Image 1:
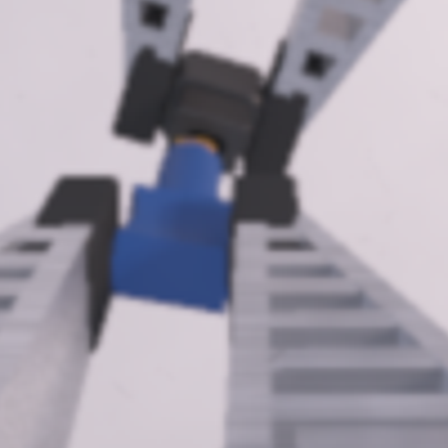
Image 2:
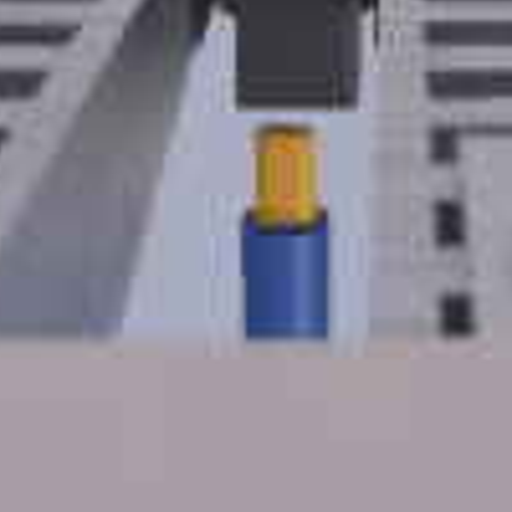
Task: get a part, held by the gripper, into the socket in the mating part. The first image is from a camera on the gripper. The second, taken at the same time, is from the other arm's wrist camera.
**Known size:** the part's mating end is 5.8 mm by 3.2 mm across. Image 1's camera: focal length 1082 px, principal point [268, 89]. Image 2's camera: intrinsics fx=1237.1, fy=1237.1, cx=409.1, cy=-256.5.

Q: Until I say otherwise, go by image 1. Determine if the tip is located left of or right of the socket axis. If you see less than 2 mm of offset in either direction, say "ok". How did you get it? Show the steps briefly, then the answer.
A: Tip at [194, 149], socket at [205, 143]
Gap along the axis ≈ 3.7 mm
Pushed straight in, it lands at [196, 139]
Its miss has a component of 9.9 px left
Scale that way ≈ 6.84 px/mm
Offset = 9.9 / 6.84 = 1.4 mm
Final answer: ok
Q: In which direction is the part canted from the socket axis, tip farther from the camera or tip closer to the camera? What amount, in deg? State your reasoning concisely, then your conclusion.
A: If it were straight, the part would be seen about 24° from end-on
It's seen about 18° from end-on
Its rear end leans 24 - 18 = 6° closer to the camera, so its tip points farther from the camera
Final answer: farther, 6°
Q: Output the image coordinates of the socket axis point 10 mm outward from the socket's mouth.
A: [200, 172]
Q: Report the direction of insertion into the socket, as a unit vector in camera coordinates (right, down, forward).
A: [0.02, -0.35, 0.94]
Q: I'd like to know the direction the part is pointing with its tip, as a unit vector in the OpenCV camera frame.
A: [-0.01, -0.25, 0.97]
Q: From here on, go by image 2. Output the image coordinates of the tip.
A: [285, 130]
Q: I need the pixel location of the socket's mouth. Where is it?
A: [300, 92]
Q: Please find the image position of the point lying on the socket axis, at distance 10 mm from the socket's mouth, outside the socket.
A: [302, 189]
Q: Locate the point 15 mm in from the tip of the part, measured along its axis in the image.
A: [286, 282]
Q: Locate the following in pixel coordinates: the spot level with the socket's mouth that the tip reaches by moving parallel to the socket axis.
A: [284, 93]
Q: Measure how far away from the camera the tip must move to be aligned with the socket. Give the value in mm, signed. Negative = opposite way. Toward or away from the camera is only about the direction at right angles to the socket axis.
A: 0.1
